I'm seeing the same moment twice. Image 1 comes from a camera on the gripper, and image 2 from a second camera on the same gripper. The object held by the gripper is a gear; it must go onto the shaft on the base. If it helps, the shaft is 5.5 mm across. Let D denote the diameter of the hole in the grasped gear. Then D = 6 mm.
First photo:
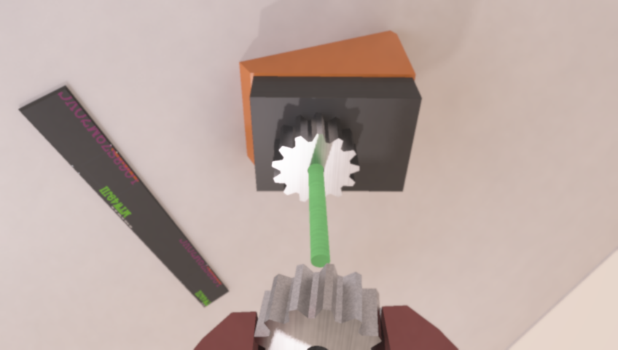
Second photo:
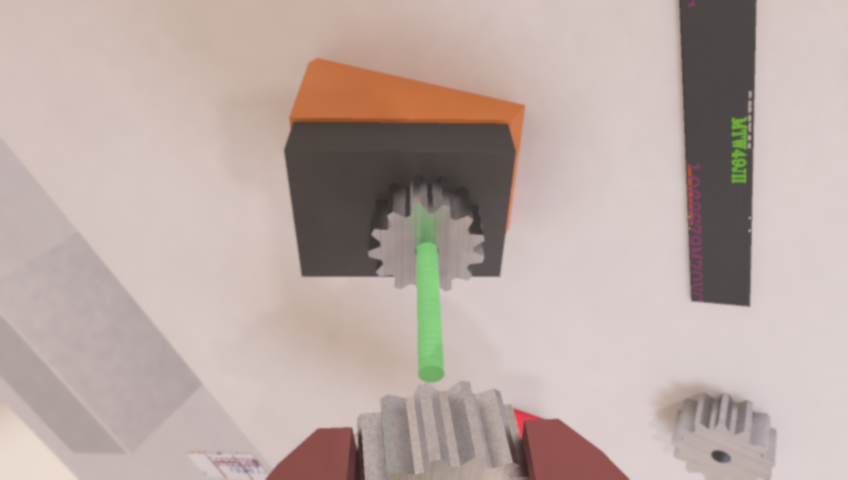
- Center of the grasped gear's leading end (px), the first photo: (322, 306)

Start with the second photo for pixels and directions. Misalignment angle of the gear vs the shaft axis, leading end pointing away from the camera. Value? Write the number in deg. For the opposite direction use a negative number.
-7
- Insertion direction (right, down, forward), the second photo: [-0.02, -0.61, 0.79]

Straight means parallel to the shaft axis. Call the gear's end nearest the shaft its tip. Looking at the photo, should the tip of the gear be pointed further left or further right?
It should be pointed further right.

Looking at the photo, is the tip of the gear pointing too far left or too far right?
It's pointing too far left.
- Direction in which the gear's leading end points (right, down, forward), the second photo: [-0.13, -0.69, 0.71]
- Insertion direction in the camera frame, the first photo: [-0.02, -0.63, 0.78]
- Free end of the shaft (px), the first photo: (320, 261)
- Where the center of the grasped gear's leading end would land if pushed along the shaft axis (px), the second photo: (431, 369)
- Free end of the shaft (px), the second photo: (431, 374)
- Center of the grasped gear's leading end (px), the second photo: (433, 426)

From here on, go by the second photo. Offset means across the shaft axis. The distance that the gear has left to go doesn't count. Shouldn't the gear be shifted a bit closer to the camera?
No

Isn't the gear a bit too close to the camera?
Yes
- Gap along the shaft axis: 13.7 mm
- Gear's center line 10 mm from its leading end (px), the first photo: (319, 340)
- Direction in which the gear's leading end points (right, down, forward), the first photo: [0.10, -0.53, 0.84]
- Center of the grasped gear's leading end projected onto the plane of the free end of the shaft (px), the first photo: (320, 264)

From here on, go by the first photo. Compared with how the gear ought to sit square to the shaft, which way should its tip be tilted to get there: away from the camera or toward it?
Toward it

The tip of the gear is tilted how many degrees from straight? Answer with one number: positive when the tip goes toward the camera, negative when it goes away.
-7°
